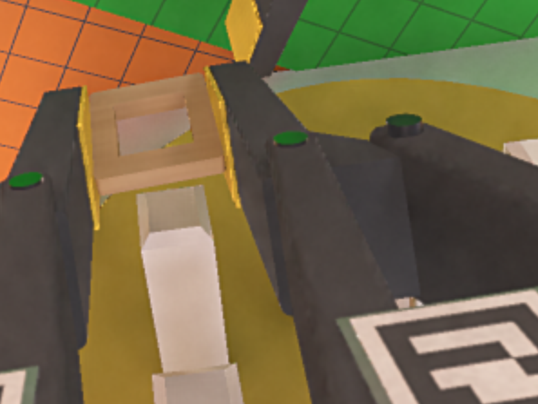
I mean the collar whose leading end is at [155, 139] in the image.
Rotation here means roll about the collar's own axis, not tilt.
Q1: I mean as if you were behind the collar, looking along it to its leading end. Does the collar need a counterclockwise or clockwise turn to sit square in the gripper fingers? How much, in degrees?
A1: 0 degrees
